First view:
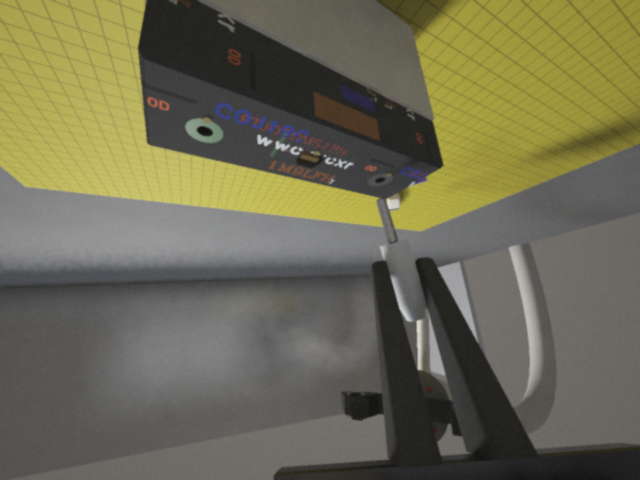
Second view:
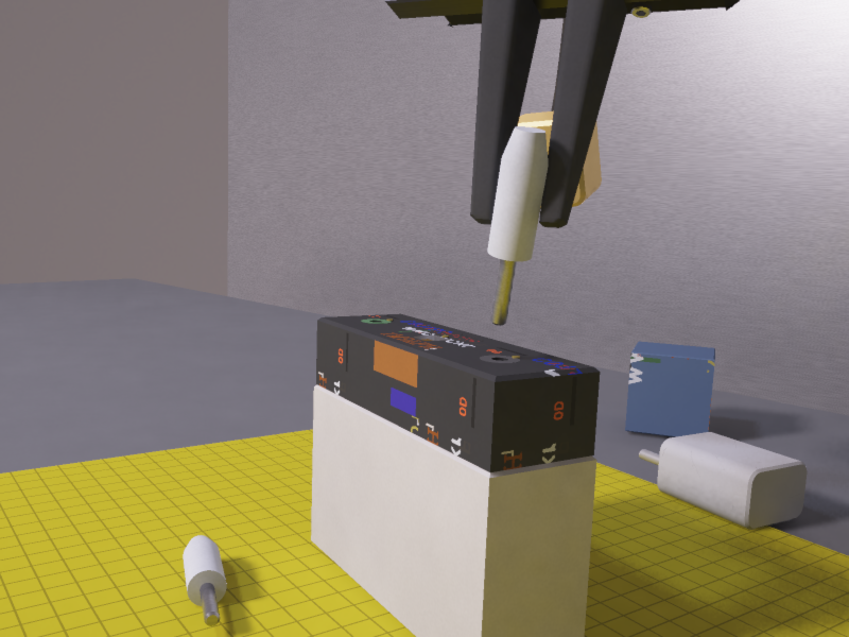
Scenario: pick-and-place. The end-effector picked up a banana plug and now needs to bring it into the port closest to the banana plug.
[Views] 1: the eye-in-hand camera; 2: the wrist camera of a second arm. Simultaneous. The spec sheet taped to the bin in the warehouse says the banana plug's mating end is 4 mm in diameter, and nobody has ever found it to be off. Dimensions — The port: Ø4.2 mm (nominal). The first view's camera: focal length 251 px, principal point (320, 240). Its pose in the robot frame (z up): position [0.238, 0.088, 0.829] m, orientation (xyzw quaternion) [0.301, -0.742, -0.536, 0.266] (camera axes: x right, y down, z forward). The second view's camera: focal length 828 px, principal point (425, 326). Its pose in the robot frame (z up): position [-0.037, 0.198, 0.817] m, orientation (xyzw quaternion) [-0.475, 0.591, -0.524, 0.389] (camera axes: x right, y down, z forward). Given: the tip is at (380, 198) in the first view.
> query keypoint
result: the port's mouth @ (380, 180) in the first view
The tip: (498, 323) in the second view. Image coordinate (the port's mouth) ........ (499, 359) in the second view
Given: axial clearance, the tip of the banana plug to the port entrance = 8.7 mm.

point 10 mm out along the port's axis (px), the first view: (383, 202)
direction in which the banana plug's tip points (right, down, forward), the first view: [-0.26, -0.96, 0.09]
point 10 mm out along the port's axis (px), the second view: (501, 318)
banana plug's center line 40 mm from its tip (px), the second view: (524, 162)
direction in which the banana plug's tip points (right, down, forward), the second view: [-0.12, 0.91, 0.39]
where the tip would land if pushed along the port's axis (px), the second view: (496, 358)
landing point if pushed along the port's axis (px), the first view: (377, 179)
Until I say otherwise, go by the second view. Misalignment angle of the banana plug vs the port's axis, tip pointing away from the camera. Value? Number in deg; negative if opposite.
14
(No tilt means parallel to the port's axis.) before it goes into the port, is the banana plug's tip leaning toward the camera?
no
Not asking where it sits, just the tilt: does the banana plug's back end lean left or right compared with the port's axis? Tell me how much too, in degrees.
right, 6°
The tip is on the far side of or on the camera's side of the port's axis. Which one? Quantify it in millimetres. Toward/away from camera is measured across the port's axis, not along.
far side, 1.3 mm
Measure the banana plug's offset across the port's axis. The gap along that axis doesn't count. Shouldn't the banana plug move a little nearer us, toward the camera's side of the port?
Yes
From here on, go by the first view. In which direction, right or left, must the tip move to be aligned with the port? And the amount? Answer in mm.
right, 1.0 mm
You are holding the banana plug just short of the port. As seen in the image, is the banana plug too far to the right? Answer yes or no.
No
